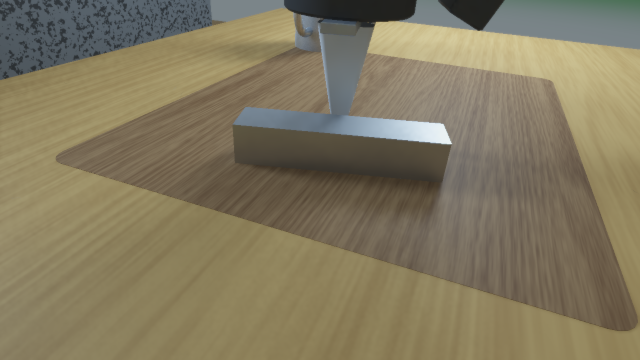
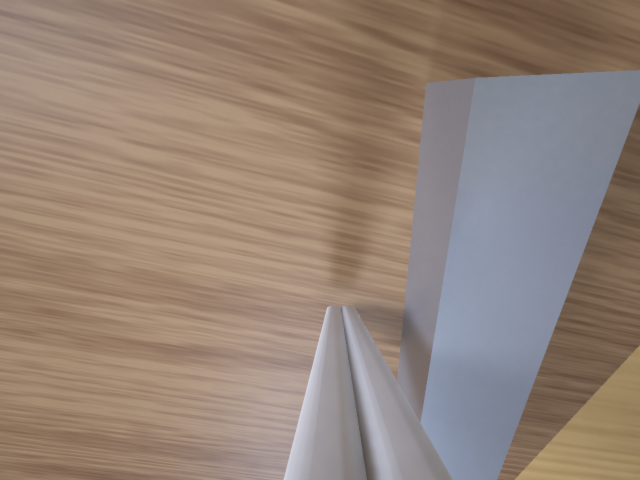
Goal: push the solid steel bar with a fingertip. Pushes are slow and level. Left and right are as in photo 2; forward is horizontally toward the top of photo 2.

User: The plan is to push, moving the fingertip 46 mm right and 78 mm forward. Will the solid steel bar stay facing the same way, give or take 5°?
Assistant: No
